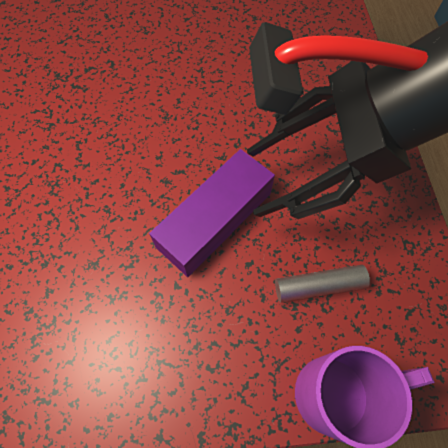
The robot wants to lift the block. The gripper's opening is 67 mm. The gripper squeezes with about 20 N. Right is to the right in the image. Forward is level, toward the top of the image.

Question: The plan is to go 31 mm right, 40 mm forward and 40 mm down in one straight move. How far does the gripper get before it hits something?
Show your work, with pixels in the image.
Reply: Path of the gripper's tip: (253, 182) to (275, 169)
Height above the table: 67 mm to 27 mm
Nothing is in the way.
Answer: All the way
